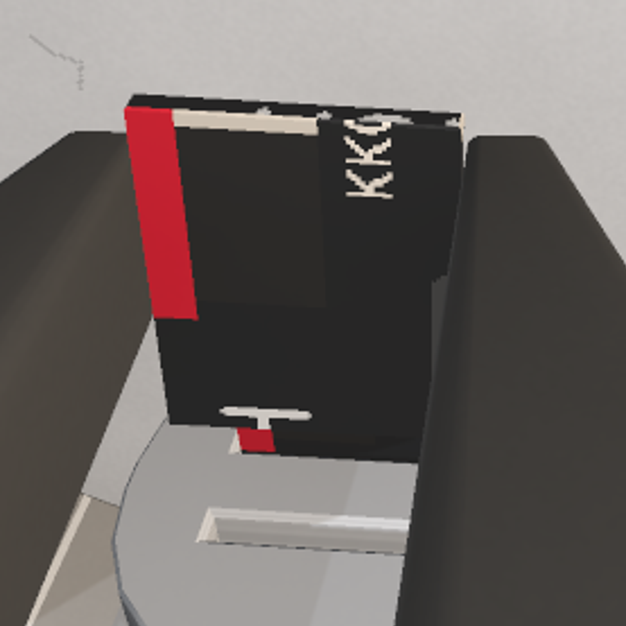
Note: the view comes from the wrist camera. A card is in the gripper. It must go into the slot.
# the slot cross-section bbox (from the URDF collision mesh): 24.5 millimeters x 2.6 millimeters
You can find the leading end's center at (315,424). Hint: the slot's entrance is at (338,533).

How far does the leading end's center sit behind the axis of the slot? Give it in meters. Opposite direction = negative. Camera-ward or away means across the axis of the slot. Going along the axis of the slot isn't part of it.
-0.001
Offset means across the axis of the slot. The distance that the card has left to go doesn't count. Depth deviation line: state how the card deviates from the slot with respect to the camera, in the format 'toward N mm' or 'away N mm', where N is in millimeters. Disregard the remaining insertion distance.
toward 1 mm
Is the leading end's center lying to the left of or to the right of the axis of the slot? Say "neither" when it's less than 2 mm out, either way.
neither
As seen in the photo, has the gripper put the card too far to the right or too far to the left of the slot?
It has put it too far to the left.
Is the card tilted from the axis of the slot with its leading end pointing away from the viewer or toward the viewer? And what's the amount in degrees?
Toward, 1°
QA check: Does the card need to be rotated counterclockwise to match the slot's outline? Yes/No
No
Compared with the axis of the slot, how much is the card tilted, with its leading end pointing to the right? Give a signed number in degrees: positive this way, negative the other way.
-3
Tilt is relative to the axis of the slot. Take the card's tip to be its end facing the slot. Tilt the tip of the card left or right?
Right
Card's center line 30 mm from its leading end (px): (297,132)
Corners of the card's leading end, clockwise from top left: (176,407), (457,422), (455,441), (169,426)
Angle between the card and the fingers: 90°
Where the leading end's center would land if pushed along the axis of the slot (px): (333,547)
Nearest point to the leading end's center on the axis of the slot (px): (320,410)
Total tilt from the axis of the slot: 3°
